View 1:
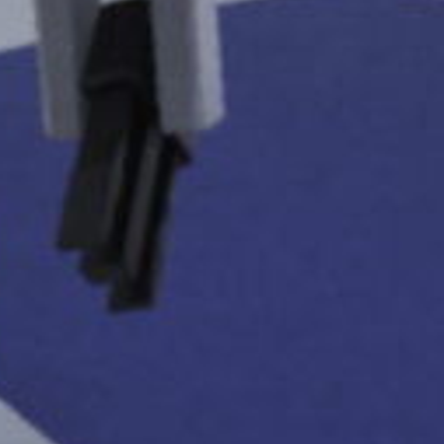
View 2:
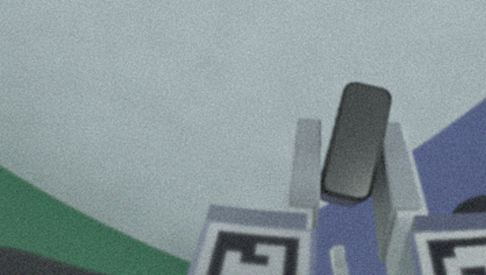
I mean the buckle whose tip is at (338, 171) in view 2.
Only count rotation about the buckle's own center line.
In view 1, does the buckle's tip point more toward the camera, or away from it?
toward
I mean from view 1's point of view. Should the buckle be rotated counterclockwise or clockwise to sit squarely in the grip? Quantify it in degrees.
clockwise, 11.1°
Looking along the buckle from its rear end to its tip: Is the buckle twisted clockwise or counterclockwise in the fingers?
clockwise
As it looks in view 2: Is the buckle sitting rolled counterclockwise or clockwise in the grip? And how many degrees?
clockwise, 11.1°
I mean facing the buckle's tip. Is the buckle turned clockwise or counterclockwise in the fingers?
counterclockwise
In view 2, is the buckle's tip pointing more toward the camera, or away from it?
away
